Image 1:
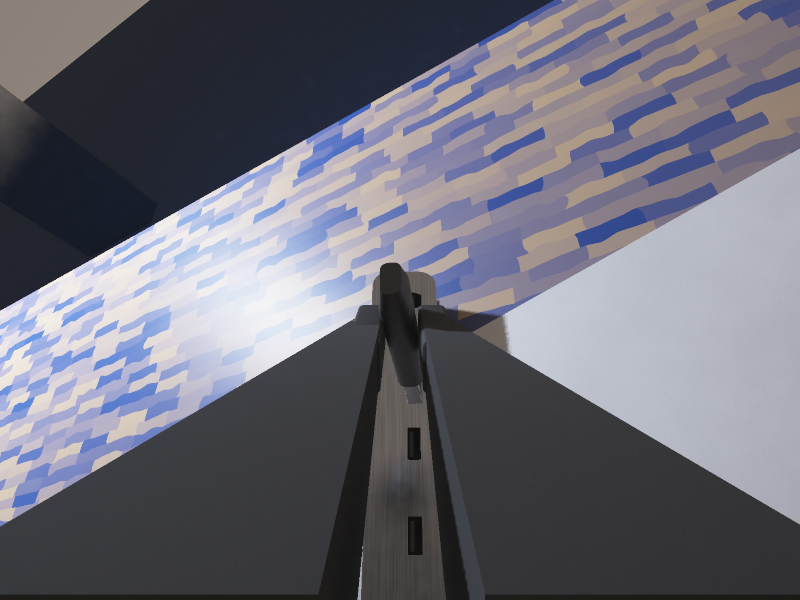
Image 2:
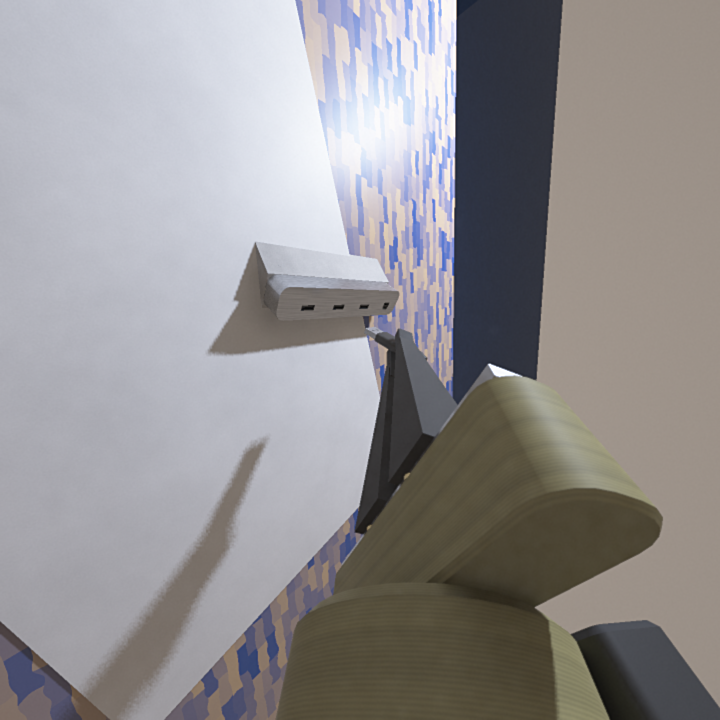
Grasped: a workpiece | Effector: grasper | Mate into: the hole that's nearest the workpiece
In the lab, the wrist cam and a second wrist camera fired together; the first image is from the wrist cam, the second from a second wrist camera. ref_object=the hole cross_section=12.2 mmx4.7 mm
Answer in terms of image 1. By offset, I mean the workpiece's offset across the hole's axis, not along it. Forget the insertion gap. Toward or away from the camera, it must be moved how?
Toward the camera

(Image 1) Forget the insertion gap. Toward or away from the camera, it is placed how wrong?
Too far away from the camera

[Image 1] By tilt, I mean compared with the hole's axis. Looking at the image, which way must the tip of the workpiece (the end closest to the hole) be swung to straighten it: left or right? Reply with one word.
left

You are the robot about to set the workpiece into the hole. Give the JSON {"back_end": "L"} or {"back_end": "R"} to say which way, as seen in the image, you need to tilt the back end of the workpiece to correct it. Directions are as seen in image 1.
{"back_end": "R"}

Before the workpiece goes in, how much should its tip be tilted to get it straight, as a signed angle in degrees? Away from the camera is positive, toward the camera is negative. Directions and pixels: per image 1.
+1.7°
